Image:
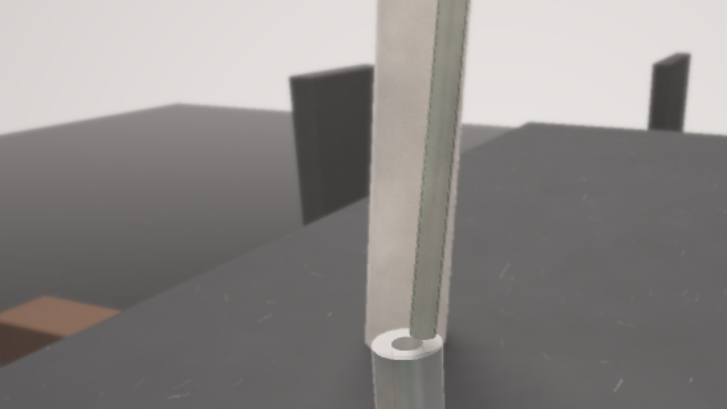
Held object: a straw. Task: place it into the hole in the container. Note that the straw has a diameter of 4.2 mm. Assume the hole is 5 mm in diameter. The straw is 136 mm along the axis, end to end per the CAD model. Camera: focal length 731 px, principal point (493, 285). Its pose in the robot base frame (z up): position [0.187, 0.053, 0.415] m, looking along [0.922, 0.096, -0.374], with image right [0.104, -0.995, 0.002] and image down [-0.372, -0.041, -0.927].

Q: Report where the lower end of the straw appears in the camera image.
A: (422, 333)
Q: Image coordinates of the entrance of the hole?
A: (407, 343)
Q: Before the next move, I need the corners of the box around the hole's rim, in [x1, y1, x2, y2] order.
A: [391, 336, 423, 350]
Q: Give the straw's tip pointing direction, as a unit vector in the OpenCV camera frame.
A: [-0.12, 0.93, 0.36]
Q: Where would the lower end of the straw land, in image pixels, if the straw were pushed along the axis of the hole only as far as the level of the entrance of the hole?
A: (423, 344)
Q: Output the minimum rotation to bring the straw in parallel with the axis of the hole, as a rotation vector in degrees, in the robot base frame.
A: [-6, -2, 0]
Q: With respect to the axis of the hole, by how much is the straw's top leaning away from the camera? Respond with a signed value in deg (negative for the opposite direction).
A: 0
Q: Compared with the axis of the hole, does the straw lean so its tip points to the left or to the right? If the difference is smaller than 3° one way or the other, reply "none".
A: left
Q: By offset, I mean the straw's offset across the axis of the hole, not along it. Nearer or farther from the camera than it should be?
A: nearer
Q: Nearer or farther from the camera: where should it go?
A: farther
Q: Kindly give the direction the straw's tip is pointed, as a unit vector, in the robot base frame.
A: [-0.03, 0.11, -0.99]
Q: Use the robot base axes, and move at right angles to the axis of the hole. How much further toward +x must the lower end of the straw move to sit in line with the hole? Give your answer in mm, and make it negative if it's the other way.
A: 0.2
